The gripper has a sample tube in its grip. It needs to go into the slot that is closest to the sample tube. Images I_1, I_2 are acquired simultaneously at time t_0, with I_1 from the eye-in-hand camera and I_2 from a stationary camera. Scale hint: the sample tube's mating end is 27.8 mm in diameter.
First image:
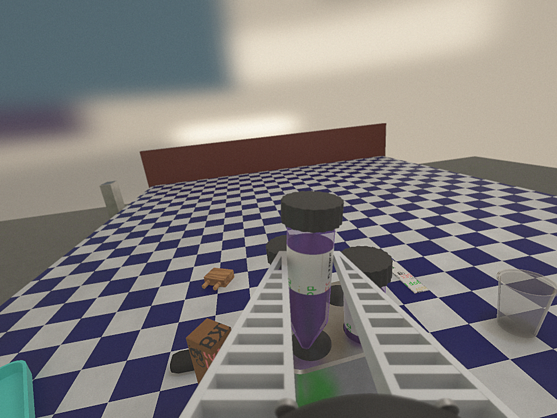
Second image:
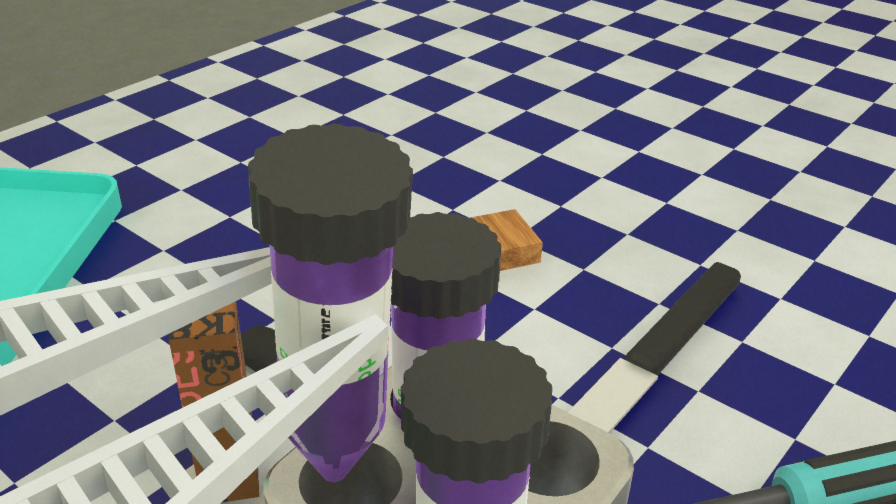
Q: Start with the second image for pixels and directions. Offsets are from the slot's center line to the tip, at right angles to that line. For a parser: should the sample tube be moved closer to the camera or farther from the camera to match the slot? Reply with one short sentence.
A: It should be moved closer to the camera.
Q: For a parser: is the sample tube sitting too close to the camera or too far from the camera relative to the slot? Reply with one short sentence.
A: It is too far from the camera.
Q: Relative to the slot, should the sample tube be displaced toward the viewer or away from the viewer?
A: Toward the viewer
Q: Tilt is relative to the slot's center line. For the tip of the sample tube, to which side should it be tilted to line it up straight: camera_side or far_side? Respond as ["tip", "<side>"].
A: ["tip", "camera_side"]
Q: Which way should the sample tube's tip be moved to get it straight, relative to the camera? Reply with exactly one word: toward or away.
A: toward
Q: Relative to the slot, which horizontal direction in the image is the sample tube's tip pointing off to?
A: Left
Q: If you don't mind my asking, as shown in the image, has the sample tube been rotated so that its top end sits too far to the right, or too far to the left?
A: Its top end sits 2° too far to the right.
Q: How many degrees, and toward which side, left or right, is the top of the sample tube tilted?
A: 2 degrees, right
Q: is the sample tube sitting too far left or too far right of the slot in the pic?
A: too far left
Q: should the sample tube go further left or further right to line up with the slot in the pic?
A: further right
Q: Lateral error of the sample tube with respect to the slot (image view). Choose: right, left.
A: Left
